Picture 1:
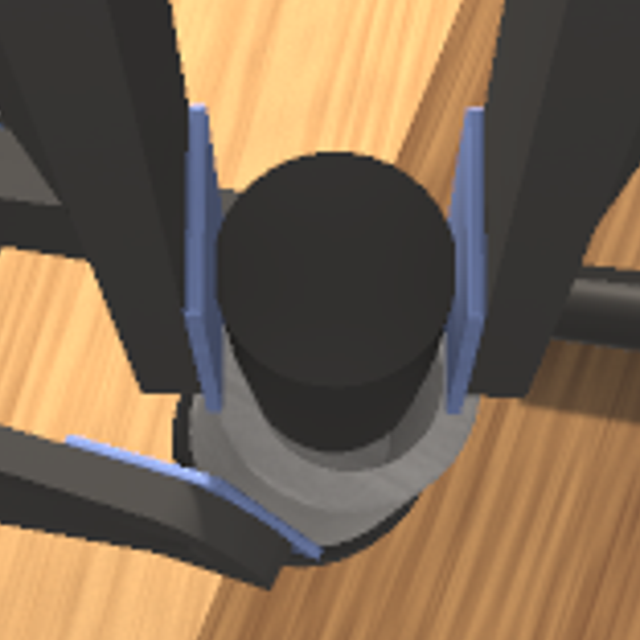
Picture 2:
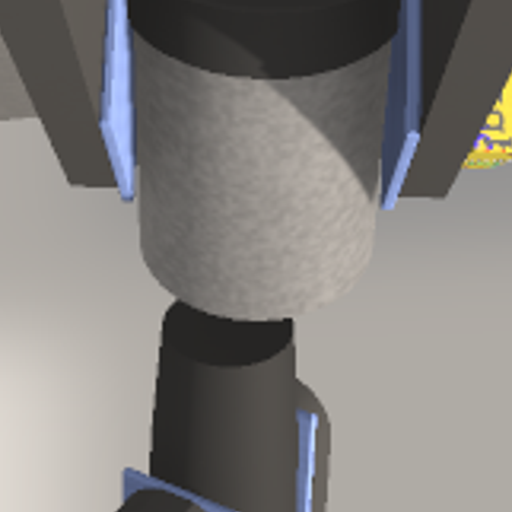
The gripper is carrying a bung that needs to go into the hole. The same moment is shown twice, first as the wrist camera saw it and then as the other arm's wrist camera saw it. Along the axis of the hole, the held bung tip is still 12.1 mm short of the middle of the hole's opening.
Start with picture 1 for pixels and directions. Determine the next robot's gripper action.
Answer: Swing the bung's rear end 7° right and 4° down in the image, pivoting on its leading end. Shift the bung 3.0 mm right and 1.7 mm up in the image. Then slide it straight in.
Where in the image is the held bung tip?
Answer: (334, 370)
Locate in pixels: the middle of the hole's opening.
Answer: (348, 376)
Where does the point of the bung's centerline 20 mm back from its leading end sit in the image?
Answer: (335, 311)
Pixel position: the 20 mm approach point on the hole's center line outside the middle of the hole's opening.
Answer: (380, 336)
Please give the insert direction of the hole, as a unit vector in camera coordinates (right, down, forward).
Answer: [-0.15, 0.19, 0.97]
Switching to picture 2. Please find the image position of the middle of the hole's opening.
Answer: (256, 238)
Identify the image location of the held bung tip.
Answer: (228, 324)
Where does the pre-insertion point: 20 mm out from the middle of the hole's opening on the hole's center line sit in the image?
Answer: (252, 360)
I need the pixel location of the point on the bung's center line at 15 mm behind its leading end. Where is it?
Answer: (225, 424)
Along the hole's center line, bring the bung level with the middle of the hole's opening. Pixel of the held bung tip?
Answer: (229, 248)
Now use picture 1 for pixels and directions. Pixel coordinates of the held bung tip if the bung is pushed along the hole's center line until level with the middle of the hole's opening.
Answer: (318, 393)
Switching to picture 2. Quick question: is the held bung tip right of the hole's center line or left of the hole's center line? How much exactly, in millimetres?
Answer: 2.9 mm left
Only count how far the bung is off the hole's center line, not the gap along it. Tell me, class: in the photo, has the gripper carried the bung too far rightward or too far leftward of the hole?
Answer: It has carried it too far leftward.
